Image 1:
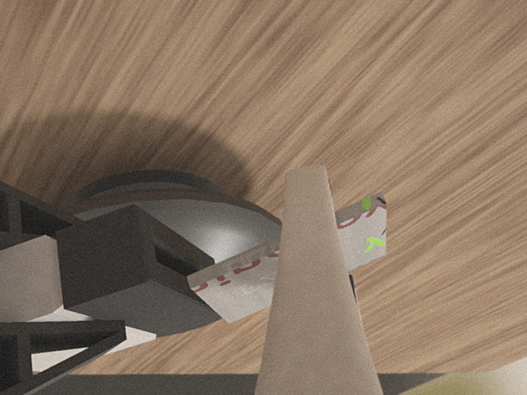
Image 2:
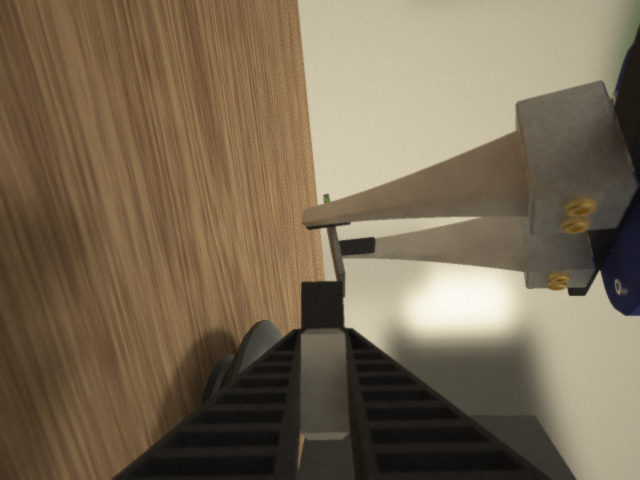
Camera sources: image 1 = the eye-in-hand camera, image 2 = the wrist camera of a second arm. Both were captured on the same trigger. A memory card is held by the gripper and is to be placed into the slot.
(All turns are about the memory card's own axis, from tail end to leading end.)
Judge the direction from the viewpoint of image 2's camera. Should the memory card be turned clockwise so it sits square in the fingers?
no

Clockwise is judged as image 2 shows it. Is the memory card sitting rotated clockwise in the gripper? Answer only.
yes

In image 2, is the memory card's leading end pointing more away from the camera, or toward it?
toward

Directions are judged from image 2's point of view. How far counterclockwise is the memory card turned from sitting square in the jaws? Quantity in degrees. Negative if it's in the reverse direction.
-23.1

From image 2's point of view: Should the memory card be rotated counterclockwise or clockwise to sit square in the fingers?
counterclockwise
